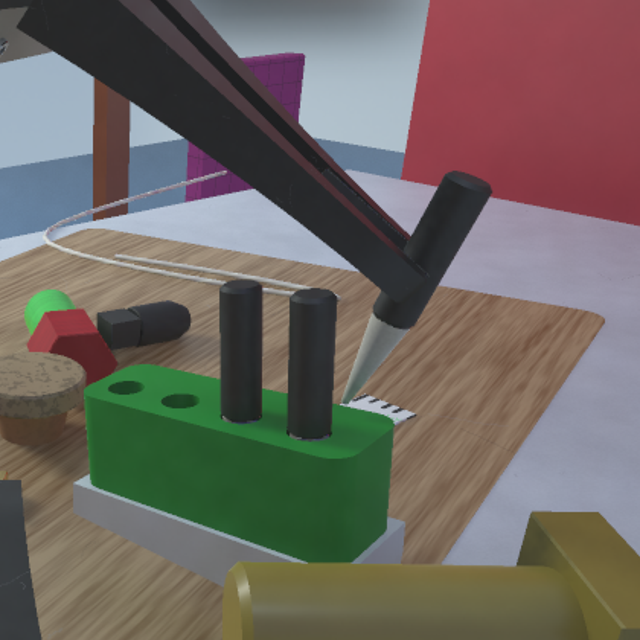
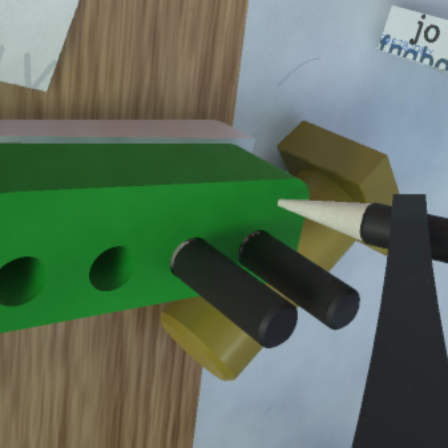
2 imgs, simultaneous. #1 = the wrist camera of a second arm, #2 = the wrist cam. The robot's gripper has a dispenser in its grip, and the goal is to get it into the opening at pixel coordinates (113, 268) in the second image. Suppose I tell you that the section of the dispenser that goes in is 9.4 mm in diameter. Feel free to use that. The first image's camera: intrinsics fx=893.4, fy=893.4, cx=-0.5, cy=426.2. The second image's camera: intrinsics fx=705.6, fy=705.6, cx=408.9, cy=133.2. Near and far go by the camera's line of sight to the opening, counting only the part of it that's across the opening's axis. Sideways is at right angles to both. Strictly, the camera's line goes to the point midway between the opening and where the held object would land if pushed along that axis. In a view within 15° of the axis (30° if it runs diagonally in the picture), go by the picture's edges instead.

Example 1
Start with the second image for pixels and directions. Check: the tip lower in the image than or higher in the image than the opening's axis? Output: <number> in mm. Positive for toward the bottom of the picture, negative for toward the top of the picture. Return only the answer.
-34
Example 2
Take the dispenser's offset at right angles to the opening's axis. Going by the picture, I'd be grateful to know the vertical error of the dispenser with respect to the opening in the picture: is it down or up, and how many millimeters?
Up, 34 mm
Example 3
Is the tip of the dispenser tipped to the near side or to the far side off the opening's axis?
near side
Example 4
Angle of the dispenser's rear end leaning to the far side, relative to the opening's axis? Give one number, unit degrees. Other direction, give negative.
+15
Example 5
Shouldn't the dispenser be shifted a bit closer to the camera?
Yes
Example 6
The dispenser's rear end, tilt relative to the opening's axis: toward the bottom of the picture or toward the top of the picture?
up
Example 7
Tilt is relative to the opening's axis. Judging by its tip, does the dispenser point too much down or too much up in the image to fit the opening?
down
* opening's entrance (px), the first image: (180, 400)
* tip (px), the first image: (344, 402)
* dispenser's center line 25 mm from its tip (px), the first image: (392, 317)
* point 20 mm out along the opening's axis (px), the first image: (178, 332)
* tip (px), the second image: (279, 202)
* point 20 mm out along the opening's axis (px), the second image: (160, 310)
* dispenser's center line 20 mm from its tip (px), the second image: (350, 218)
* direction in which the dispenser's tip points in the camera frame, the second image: [-0.94, -0.17, 0.30]
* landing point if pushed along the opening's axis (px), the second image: (271, 197)
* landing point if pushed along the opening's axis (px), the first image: (343, 414)
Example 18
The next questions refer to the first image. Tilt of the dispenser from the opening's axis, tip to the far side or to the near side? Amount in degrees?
6 degrees to the far side
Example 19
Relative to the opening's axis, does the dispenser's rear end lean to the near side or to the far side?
near side
